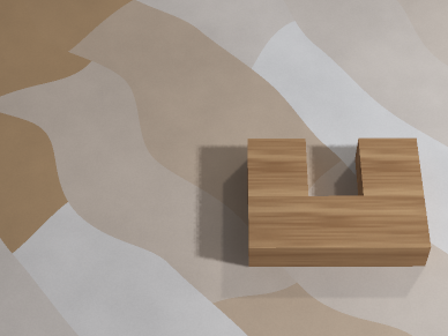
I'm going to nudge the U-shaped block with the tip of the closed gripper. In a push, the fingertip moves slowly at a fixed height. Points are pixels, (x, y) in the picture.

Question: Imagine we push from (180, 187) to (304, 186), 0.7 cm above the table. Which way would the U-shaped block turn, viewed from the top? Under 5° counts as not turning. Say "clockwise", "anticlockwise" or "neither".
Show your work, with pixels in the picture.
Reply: In the picture, it goes mostly right.
The center of mass is at (334, 206).
The push's line passes above the center of mass.
Pushing right, above the center of mass, turns it clockwise.
Answer: clockwise
